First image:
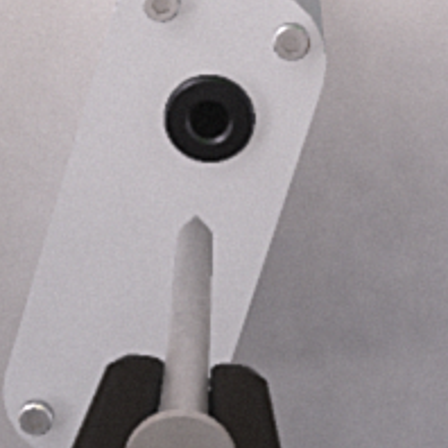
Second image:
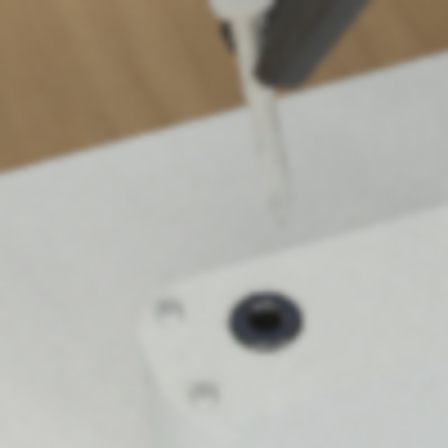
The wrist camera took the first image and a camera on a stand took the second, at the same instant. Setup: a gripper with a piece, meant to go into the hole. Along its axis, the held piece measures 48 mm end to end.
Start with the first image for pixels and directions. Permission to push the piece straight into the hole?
Not yet. Tilt the piece's tail end 5 degrees farther from the camera, pivoting on its leading end. Shift the piece 3.8 mm closer to the camera. Then guide it straight in.
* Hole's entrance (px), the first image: (209, 121)
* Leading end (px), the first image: (196, 217)
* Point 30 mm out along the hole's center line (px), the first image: (194, 238)
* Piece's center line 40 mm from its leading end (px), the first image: (183, 410)
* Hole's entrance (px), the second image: (265, 317)
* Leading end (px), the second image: (284, 225)
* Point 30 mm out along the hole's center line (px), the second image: (258, 179)
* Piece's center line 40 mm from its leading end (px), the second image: (249, 35)
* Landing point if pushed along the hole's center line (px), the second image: (288, 308)
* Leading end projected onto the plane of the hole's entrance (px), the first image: (204, 149)
